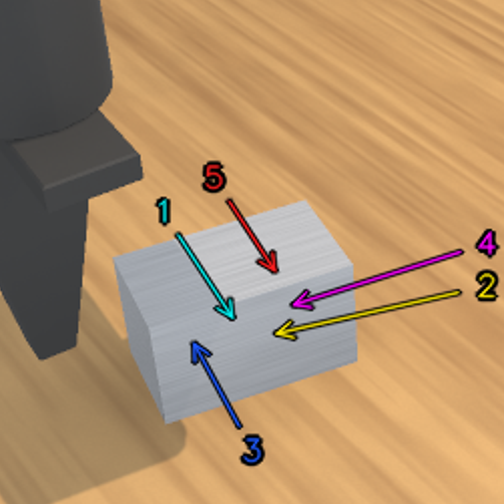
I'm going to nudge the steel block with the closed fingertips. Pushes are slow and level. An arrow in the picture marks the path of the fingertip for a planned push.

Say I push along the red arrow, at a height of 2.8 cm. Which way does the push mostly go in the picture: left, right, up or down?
down

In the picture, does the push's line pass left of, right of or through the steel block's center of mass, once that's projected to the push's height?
Right of it

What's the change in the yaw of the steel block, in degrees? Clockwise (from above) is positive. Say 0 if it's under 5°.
29
